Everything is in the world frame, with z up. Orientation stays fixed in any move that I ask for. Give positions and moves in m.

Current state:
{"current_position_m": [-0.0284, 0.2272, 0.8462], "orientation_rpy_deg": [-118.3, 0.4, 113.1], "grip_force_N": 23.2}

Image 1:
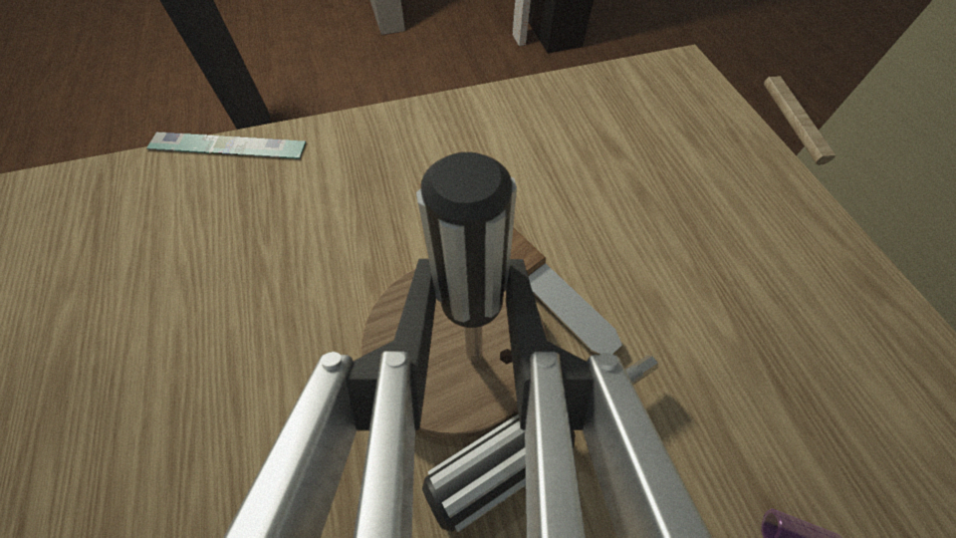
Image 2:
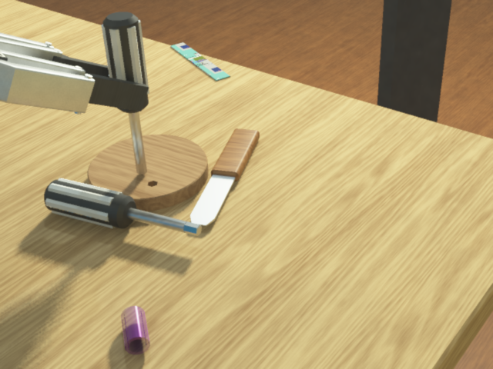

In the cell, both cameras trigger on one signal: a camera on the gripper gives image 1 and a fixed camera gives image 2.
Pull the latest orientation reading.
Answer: [-118.3, 0.4, 113.1]
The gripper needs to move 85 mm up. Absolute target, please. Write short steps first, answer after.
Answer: Now at [-0.0284, 0.2272, 0.8462]
Move by [0.0000, 0.0000, 0.0850]
x: -0.0284 + 0.0000 = -0.0284
y: 0.2272 + 0.0000 = 0.2272
z: 0.8462 + 0.0850 = 0.9312
Final answer: [-0.0284, 0.2272, 0.9312]
